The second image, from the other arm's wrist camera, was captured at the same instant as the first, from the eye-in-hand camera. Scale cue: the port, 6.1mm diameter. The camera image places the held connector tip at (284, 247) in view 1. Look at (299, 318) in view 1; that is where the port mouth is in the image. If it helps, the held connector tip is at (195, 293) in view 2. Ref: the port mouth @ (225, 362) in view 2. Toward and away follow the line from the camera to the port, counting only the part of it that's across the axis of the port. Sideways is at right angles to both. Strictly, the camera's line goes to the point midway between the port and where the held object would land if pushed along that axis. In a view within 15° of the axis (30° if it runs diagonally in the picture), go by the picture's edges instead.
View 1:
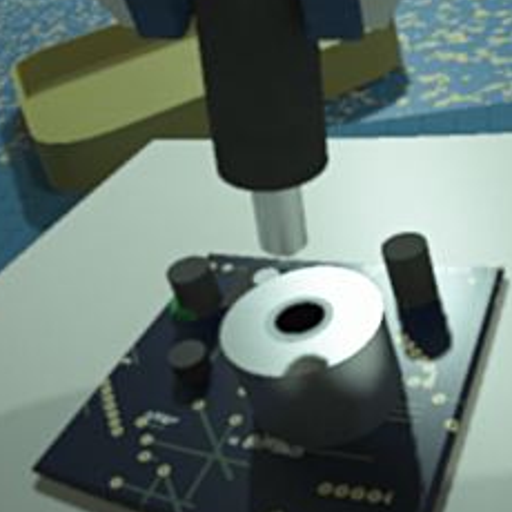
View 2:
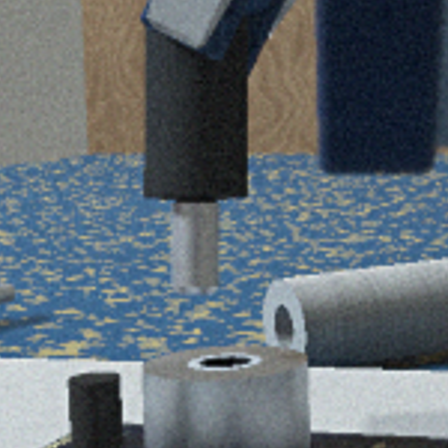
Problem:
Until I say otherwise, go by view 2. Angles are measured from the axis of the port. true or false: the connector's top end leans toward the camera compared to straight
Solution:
false
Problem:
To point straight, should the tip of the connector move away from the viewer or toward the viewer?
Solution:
away
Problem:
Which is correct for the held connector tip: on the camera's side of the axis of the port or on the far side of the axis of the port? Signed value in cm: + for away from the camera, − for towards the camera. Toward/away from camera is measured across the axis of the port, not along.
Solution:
0.04
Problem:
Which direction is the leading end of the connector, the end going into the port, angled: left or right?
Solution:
left
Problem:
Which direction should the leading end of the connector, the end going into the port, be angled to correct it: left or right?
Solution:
right
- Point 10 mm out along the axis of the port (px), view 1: (274, 247)
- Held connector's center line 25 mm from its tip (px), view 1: (258, 35)
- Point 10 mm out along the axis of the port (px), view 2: (221, 274)
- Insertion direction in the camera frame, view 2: [0.04, 1.00, 0.03]
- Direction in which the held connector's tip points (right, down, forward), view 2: [0.01, 0.99, -0.13]
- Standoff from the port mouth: 0.79 cm
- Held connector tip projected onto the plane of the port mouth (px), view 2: (198, 362)
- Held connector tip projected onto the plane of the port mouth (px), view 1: (303, 301)
